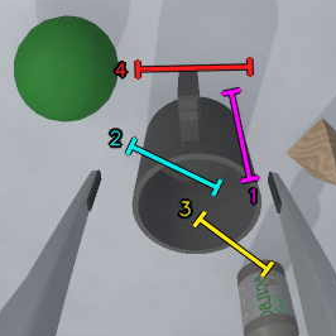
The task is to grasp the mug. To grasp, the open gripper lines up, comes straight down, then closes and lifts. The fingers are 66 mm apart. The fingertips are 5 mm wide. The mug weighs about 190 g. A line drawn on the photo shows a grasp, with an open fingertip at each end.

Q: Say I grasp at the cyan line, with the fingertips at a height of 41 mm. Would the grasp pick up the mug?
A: Yes
